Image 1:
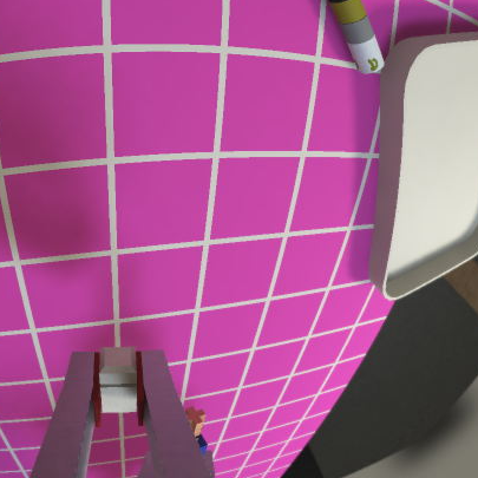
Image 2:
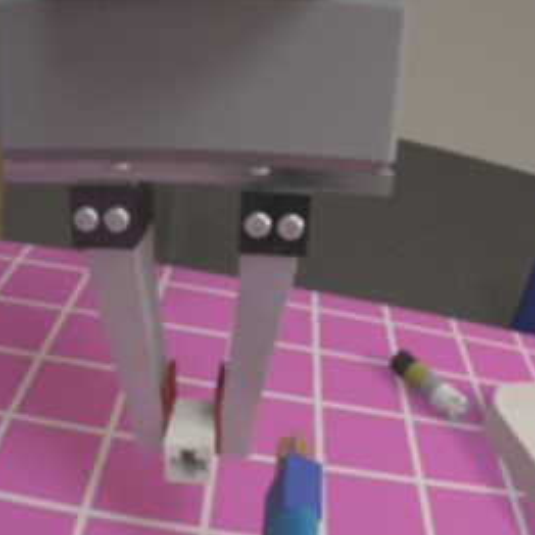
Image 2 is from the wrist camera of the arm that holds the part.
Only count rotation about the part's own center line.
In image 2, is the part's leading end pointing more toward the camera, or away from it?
Away
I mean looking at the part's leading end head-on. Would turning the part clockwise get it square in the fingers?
Yes
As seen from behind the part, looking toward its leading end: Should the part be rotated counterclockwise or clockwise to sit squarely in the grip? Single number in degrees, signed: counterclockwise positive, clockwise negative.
22.7
